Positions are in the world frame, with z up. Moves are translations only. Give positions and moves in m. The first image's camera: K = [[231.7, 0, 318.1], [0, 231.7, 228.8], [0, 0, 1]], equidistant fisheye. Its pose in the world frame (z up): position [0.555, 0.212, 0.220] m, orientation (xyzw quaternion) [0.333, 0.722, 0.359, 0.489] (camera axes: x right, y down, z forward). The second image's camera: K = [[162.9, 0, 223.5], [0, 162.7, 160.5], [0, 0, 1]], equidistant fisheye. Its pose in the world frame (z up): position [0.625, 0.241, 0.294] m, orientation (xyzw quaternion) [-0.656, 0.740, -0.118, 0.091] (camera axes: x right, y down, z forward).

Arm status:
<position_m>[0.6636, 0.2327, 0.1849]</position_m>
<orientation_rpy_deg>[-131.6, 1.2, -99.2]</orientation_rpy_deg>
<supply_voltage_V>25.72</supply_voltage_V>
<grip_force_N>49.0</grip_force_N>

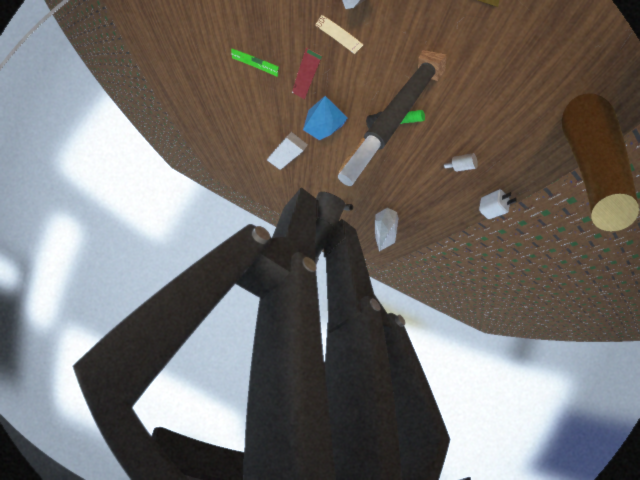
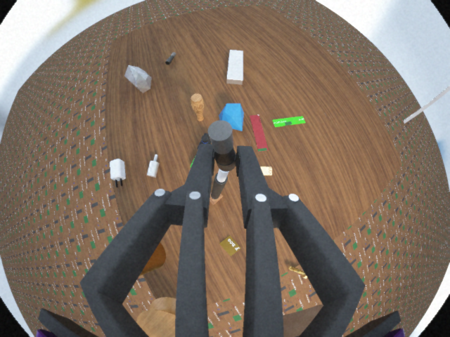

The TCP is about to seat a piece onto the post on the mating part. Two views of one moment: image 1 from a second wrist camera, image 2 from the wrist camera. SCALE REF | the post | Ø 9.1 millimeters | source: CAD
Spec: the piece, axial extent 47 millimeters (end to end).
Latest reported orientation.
[-131.6, 1.2, -99.2]
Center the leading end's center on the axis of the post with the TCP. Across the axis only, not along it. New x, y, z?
[0.6638, 0.2325, 0.1849]
